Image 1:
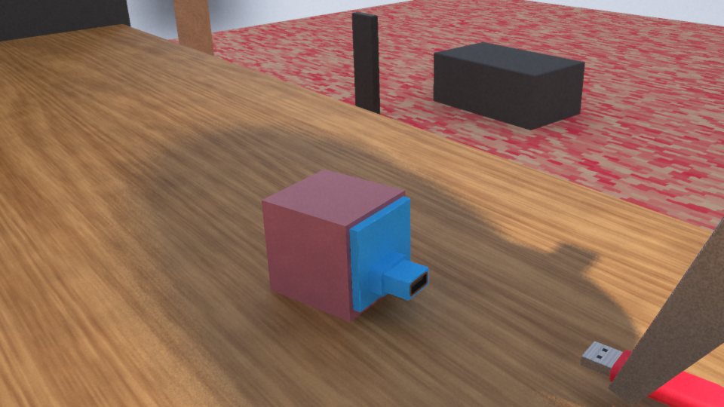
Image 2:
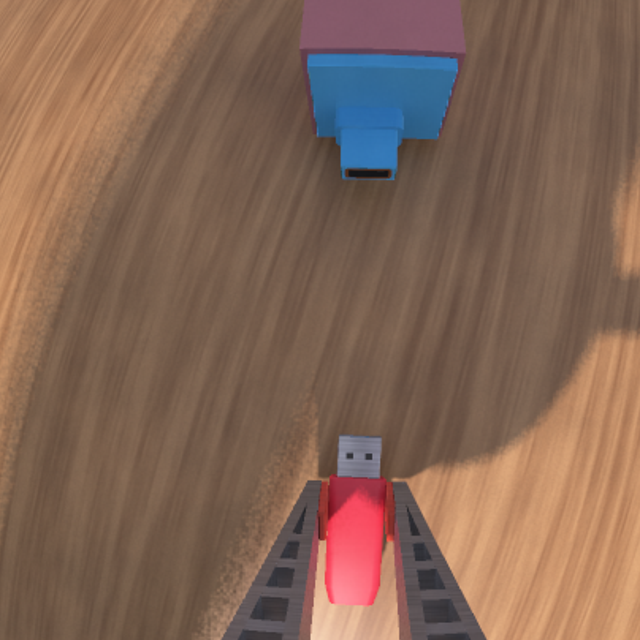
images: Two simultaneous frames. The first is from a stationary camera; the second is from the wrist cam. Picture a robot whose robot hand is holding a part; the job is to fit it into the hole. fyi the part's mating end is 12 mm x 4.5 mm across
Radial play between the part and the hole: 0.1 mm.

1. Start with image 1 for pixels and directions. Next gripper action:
Swing the part's back end 2.4° up in the image, pivoting on its tip. Shift the part 4.1 mm up in the image and 1.3 mm closer to the camera. Then slide it straight in.
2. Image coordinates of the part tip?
[587, 352]
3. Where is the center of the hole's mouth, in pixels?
[418, 283]
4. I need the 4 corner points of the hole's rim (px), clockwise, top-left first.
[411, 285], [426, 273], [426, 282], [411, 294]
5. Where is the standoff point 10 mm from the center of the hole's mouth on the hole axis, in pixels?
[438, 290]
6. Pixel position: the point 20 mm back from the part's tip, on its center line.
[639, 373]
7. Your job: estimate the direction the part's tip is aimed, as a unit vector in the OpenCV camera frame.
[-0.77, -0.26, 0.58]
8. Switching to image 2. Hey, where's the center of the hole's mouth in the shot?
[368, 173]
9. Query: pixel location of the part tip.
[360, 435]
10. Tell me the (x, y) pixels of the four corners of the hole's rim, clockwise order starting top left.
[348, 169], [389, 170], [388, 177], [348, 176]
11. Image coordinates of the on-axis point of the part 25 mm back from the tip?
[355, 519]
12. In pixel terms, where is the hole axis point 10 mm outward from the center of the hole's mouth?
[368, 203]
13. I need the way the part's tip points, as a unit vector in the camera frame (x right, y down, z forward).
[0.05, -0.99, 0.16]
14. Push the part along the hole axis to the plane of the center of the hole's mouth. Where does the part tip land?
[363, 178]
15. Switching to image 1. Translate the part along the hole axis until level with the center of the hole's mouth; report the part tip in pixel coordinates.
[417, 293]
